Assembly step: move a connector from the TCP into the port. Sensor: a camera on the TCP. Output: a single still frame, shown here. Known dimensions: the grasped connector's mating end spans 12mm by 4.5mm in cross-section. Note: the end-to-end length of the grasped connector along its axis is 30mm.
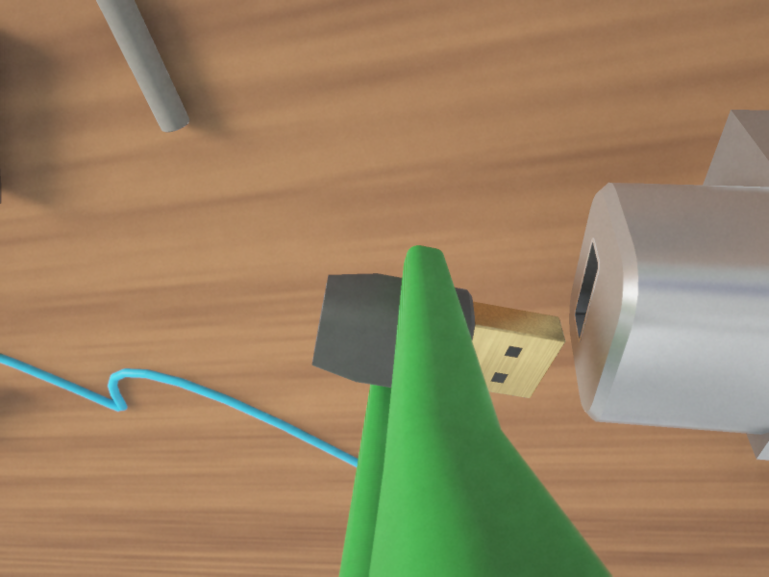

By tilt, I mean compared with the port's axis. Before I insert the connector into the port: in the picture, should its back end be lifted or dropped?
Dropped
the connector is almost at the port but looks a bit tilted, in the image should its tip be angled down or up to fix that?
its tip should be angled up.
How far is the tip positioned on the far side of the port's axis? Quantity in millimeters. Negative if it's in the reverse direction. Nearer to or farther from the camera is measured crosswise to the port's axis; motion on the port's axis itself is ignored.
4
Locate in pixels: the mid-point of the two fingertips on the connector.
(405, 309)
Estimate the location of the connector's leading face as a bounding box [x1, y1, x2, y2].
[525, 315, 567, 399]
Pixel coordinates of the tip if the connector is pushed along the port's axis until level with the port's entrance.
(576, 361)
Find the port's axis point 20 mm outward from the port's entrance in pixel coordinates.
(428, 283)
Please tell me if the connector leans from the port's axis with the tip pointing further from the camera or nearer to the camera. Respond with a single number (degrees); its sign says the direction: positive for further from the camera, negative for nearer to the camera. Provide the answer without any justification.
14
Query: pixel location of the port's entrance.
(586, 291)
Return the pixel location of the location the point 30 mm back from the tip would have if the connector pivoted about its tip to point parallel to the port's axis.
(324, 344)
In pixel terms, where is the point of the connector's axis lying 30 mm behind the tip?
(321, 321)
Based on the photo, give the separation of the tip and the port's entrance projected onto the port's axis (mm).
4 mm
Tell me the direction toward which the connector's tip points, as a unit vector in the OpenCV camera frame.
[0.98, 0.17, 0.11]
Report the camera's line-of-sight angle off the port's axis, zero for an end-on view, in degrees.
78°
